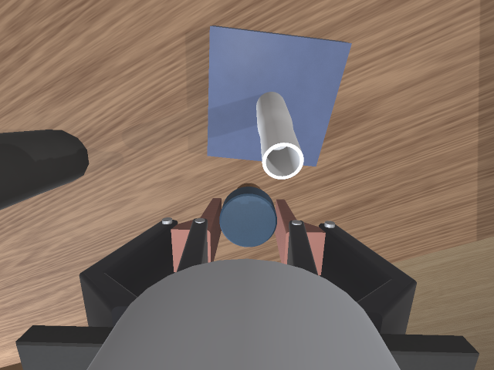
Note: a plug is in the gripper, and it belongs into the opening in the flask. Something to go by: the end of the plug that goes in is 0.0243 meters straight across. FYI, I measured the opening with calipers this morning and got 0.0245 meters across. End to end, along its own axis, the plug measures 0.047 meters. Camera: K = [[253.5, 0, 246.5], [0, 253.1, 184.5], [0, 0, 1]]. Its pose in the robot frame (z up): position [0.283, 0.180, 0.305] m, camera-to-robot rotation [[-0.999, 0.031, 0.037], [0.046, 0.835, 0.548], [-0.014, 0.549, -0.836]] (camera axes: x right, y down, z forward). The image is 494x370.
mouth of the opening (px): (282, 161)
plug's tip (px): (248, 197)
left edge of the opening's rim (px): (265, 163)
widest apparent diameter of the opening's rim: 34 px
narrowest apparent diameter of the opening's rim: 30 px
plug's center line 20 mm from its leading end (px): (248, 206)
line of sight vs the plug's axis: 18.2°
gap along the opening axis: 6.6 mm
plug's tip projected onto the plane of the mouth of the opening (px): (248, 192)

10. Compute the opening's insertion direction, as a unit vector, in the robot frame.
[0.00, 0.00, -1.00]

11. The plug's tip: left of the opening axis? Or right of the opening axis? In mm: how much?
27.4 mm left

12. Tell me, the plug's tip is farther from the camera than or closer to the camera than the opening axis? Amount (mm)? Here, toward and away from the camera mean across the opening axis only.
23.9 mm farther

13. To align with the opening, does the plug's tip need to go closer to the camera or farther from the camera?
closer

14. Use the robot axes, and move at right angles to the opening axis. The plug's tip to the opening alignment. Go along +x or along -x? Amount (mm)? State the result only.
25.8 mm -x

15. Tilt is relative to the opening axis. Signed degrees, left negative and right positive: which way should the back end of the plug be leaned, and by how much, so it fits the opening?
-2.0°

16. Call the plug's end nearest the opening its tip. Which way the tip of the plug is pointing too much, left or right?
It points too much to the left.

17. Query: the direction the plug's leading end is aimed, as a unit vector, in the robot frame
[0.01, 0.31, -0.95]

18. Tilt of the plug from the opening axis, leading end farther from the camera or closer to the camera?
farther

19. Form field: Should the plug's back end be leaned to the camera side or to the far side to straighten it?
The back end should be leaned 17.8° to the far side.
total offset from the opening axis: 36.4 mm
